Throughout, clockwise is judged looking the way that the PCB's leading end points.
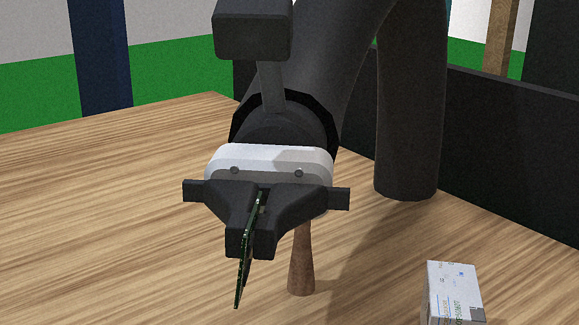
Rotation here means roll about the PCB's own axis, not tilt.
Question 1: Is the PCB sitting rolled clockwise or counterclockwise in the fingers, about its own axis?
Counterclockwise

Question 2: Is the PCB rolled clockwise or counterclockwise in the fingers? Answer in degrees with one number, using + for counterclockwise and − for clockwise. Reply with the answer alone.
7
